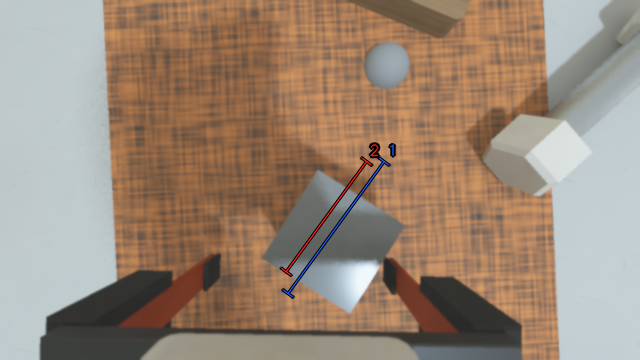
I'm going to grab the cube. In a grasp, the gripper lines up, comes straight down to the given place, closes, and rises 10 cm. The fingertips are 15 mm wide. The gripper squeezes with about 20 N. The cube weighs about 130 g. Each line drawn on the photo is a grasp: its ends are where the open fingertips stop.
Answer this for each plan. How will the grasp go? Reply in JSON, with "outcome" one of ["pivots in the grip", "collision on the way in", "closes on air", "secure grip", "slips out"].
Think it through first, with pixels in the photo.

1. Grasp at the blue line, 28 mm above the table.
Open fingertips: (288, 293) and (384, 161)
Way in: clear.
The fingers overlap it by 25 mm from their tips.
Width at the pads: 53 mm
Once gripped, the pads press on it head-on.
Weight: about 130 g
Center of mass: (330, 230), 1 mm horizontally from the middle of where it's gripped
The pads can hold that.
Answer: {"outcome": "secure grip"}
